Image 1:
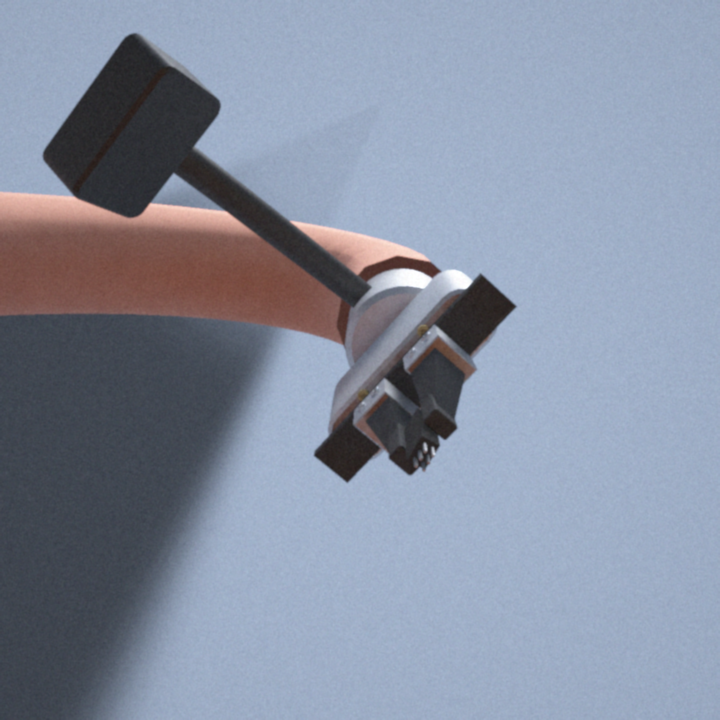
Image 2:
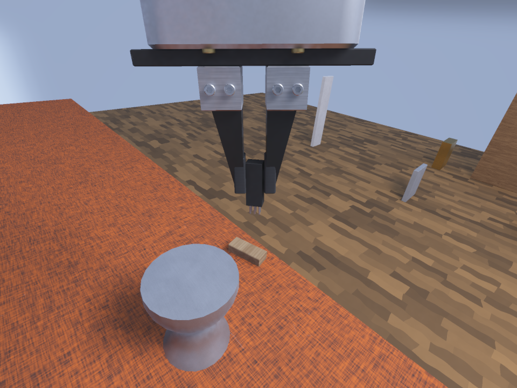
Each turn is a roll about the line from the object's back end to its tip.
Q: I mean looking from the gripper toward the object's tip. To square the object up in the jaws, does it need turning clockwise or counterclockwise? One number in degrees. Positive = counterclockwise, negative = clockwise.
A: 13

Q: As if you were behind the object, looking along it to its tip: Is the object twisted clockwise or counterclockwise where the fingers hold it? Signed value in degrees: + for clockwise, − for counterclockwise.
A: 13
